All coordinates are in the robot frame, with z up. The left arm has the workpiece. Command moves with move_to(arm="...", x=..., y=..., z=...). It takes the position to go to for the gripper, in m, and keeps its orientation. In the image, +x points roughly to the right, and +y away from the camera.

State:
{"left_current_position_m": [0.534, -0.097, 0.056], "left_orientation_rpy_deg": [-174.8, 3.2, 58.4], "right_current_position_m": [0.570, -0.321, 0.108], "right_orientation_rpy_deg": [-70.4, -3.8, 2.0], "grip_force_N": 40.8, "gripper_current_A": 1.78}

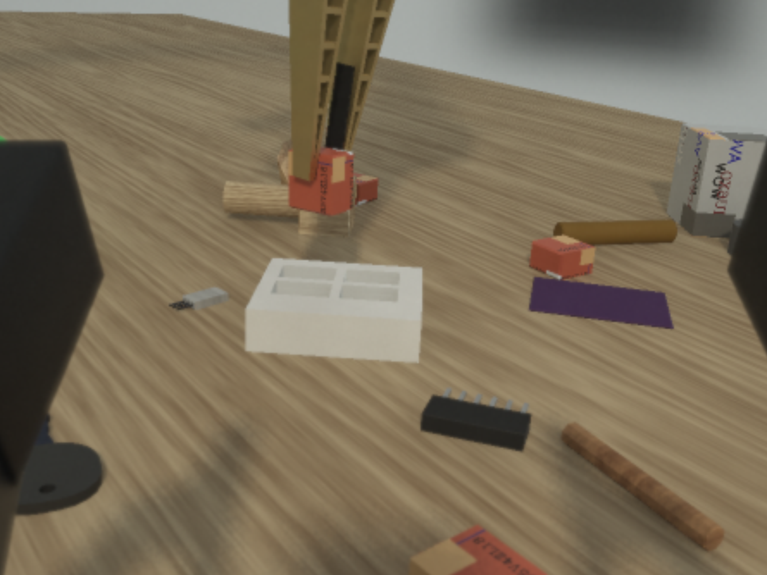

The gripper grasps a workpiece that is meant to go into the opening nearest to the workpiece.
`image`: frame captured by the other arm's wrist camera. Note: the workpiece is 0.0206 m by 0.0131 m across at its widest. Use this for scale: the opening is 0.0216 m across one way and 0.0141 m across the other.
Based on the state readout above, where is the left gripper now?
[0.534, -0.097, 0.056]
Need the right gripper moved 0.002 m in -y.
move_to(arm="right", x=0.570, y=-0.323, z=0.108)
